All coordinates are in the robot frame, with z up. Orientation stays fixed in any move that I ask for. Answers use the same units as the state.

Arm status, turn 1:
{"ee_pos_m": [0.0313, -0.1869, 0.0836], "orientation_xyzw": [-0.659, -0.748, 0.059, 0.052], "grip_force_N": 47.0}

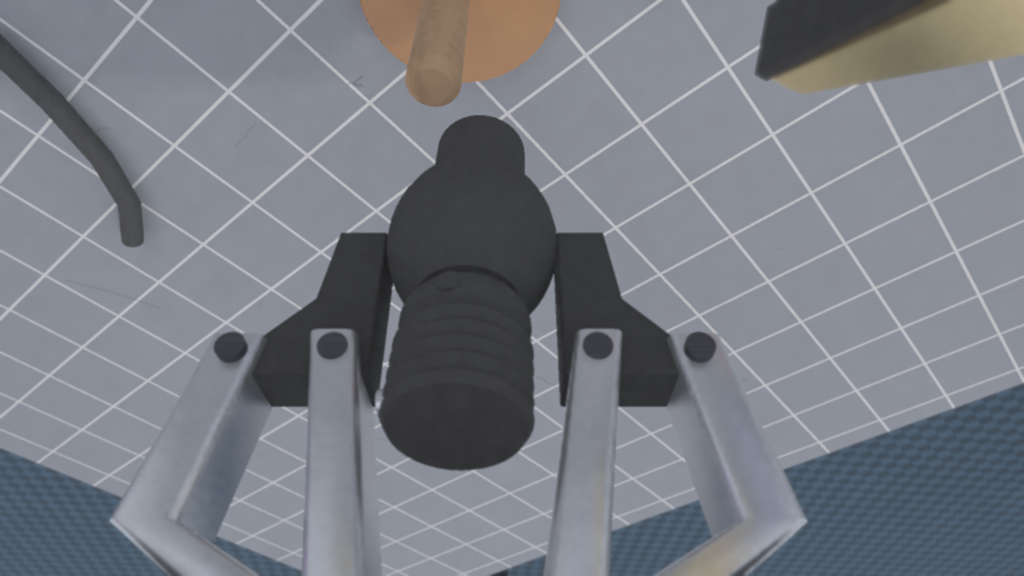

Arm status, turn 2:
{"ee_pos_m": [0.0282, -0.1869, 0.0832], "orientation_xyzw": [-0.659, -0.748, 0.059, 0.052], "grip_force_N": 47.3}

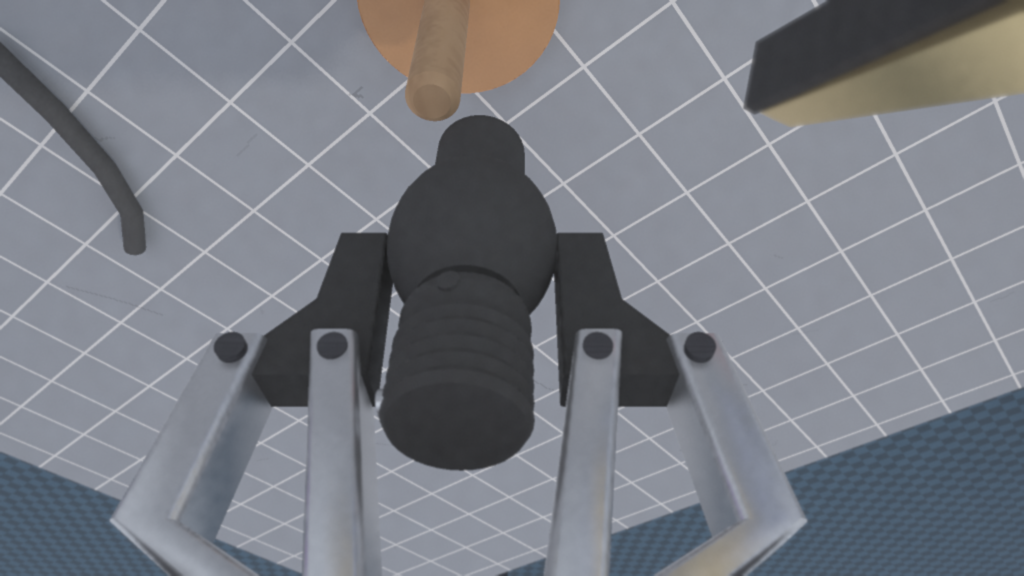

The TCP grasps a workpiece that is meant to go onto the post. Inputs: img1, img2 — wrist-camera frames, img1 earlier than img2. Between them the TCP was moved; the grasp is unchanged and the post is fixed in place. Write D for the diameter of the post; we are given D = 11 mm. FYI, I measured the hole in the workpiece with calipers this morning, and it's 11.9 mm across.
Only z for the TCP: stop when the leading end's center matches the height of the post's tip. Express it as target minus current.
[0.0000, 0.0000, -0.0006]
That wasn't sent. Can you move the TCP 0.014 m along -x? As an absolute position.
[0.0142, -0.1869, 0.0832]
